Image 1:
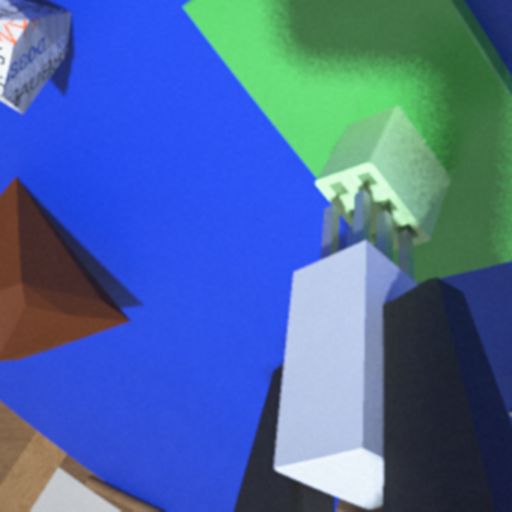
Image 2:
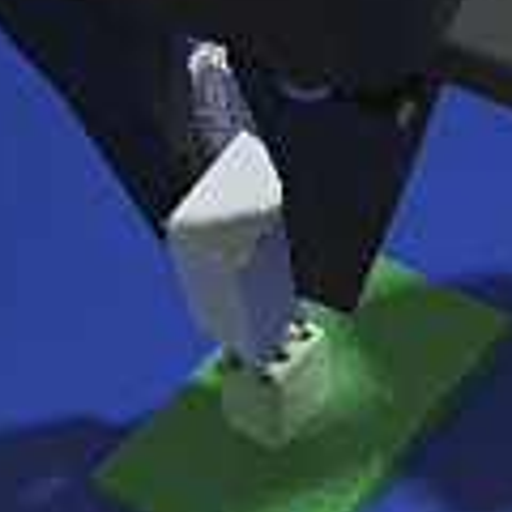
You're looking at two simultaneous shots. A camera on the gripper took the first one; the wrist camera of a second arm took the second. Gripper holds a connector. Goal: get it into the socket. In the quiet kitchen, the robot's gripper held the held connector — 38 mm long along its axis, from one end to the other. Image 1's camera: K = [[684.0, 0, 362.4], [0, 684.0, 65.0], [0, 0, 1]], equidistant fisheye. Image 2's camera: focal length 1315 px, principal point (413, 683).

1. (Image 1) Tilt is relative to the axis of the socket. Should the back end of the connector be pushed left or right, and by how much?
Left, 17°
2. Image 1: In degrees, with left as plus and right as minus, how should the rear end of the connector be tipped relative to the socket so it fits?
+17°
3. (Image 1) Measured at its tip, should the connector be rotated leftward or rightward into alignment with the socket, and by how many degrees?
Rightward, 17°
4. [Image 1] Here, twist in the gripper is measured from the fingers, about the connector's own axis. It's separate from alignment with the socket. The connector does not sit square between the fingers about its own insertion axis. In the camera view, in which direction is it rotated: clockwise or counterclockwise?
Clockwise
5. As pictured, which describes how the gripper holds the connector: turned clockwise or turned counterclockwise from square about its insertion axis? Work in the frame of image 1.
It's held turned clockwise from square.
